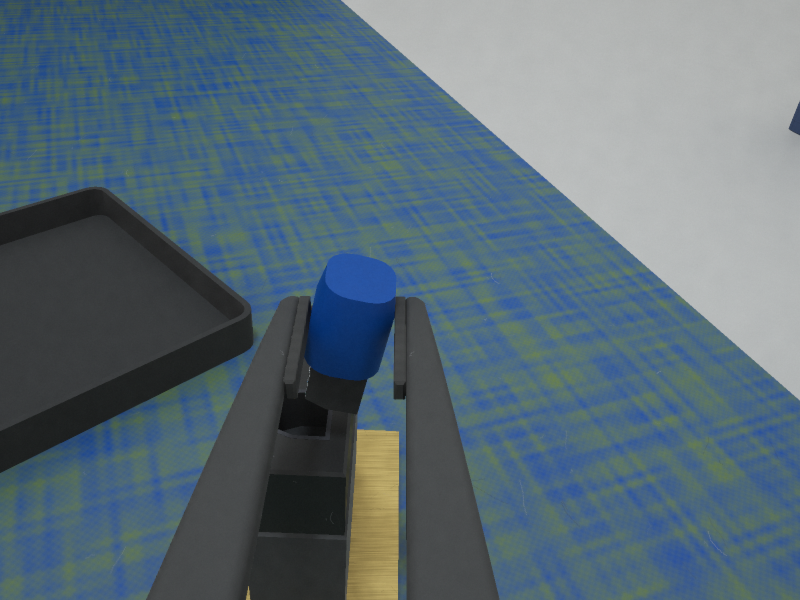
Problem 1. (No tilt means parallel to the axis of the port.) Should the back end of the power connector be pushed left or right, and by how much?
Left, 10°
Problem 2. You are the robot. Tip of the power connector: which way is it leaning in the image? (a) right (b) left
b
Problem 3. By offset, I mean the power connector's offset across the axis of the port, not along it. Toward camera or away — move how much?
1.1 mm away from the camera.
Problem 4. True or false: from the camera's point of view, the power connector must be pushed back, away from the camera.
True
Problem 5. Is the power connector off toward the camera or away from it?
toward
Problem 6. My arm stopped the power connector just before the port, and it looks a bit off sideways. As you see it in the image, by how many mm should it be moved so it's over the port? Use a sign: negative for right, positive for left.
+6.8 mm
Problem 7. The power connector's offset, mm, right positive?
6.8 mm
